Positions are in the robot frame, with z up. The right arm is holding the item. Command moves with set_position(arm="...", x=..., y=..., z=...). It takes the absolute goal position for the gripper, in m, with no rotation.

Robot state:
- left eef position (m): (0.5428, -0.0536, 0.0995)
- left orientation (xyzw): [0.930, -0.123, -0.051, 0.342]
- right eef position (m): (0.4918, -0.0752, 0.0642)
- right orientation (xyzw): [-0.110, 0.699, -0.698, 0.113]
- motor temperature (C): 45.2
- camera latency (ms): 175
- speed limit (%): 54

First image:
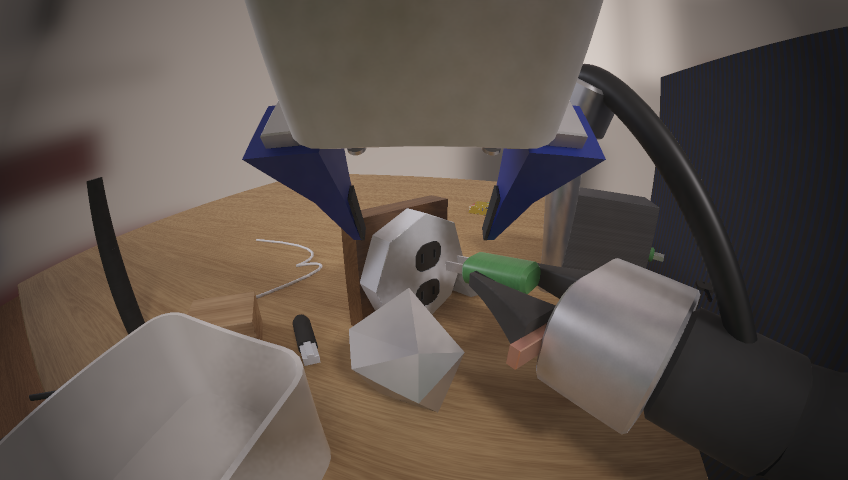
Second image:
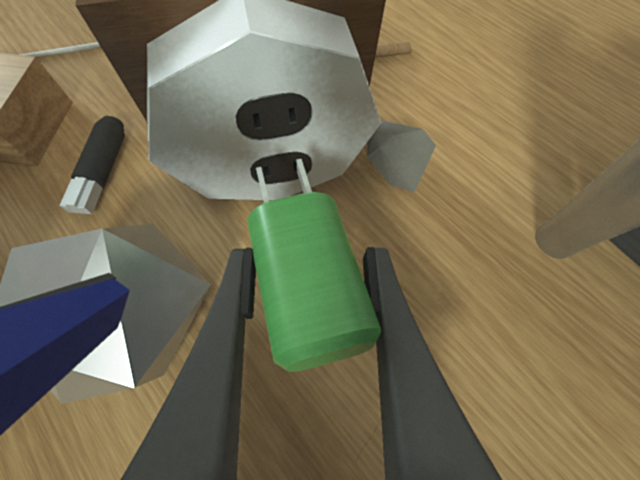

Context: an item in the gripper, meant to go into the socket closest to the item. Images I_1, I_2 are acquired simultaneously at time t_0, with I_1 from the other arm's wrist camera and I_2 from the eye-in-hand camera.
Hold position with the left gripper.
set_position(arm="left", x=0.5428, y=-0.0536, z=0.0995)
